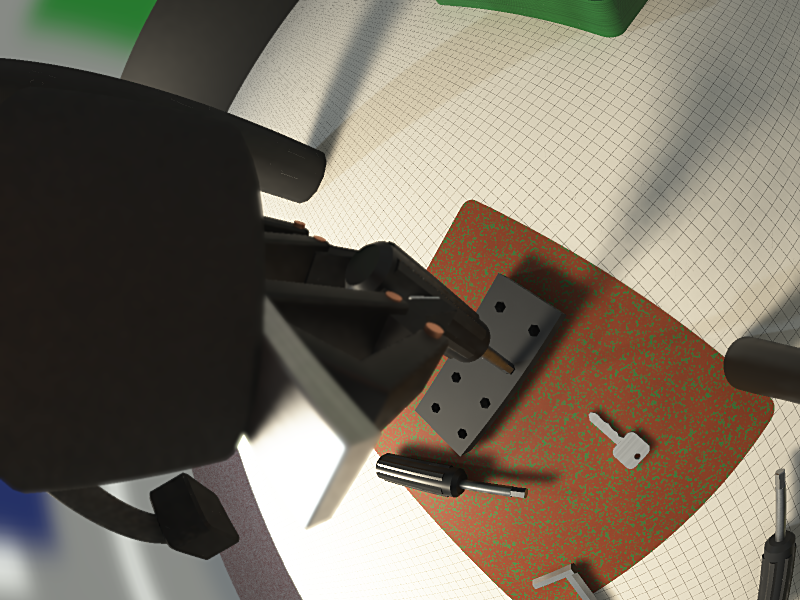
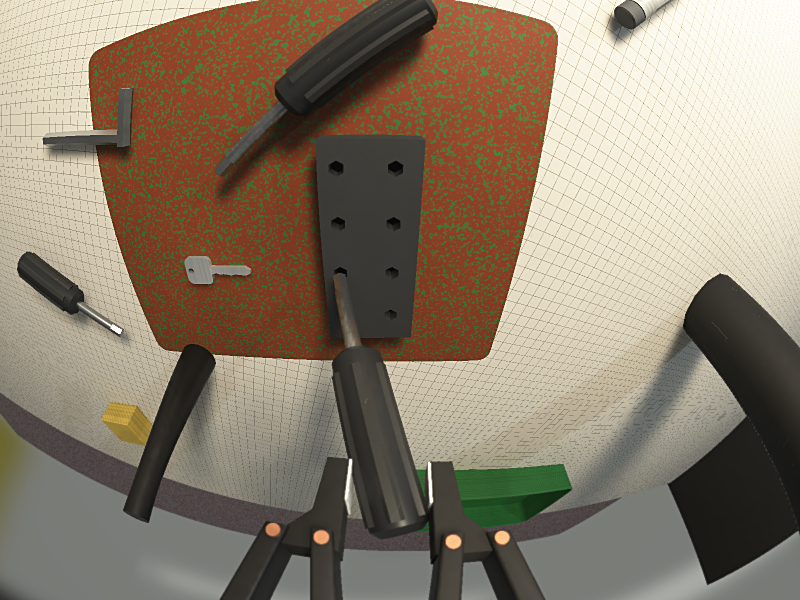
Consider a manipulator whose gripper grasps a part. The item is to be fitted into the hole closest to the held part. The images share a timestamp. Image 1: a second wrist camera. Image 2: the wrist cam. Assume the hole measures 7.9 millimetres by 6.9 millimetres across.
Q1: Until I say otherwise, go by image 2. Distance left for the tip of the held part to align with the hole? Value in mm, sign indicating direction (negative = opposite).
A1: -0.4

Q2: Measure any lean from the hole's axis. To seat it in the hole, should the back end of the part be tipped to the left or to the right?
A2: left

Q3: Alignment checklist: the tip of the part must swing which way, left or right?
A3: right

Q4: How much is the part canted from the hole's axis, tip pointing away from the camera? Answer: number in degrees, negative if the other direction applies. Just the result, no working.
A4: -12

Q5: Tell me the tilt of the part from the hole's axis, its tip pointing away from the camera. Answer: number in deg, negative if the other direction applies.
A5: -12
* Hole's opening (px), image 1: (509,368)
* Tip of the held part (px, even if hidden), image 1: (508,368)
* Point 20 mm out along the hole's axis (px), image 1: (496,371)
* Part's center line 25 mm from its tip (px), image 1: (491,356)
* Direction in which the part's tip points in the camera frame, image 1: [0.63, 0.43, 0.65]
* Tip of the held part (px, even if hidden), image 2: (339,277)
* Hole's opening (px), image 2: (340,273)
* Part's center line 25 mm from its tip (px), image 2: (346,314)
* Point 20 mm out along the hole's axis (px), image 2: (336,295)
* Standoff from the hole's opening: 2.8 mm
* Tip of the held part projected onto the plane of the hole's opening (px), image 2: (339,274)
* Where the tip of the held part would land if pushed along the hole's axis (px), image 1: (510,368)
